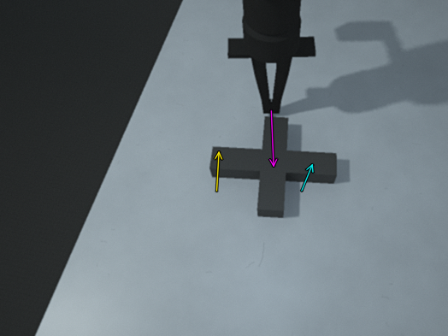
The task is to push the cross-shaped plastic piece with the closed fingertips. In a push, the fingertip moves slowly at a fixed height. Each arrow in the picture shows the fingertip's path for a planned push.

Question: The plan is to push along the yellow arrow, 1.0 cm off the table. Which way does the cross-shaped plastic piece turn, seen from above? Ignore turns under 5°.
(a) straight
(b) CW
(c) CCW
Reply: b

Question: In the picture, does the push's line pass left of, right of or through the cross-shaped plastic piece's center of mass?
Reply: Left of it

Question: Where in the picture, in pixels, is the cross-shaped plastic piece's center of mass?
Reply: [273, 165]

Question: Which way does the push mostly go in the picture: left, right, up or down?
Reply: up

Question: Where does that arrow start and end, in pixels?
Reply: From [216, 191] to [218, 152]
